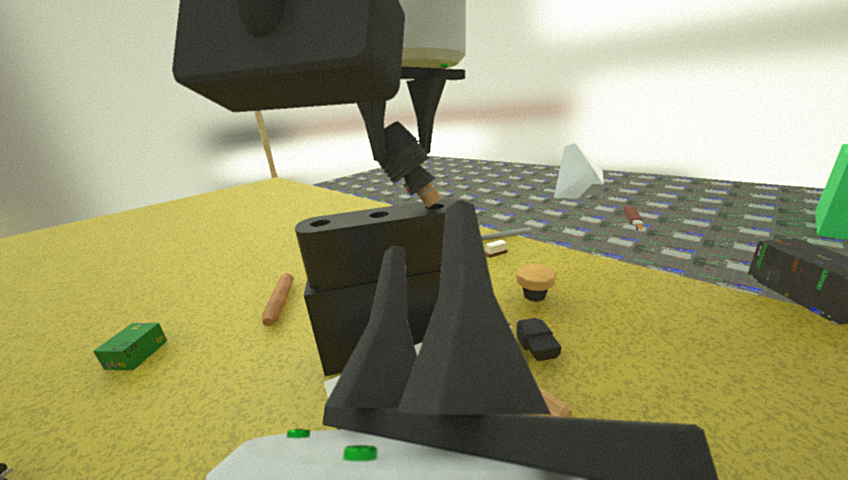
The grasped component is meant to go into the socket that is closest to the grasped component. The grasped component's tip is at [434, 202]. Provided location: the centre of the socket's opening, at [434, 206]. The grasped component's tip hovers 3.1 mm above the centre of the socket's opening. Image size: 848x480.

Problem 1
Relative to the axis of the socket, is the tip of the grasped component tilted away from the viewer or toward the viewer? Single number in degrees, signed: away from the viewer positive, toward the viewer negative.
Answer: -11

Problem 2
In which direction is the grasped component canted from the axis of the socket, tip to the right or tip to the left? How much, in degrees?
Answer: 31° right

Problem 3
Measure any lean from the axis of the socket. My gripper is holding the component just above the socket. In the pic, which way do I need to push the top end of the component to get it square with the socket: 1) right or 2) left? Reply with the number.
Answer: 1
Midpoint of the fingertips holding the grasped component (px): [403, 157]
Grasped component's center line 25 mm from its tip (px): [411, 170]
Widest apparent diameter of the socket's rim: 18 px
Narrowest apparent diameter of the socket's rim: 6 px
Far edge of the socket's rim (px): [434, 203]
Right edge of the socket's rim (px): [443, 205]
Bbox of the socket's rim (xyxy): [425, 203, 443, 209]
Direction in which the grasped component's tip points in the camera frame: [0.59, 0.79, 0.16]
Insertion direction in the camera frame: [0.08, 0.91, 0.40]
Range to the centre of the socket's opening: 22.1 cm
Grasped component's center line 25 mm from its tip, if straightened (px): [431, 163]
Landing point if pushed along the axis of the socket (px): [434, 207]
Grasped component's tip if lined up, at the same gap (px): [434, 201]
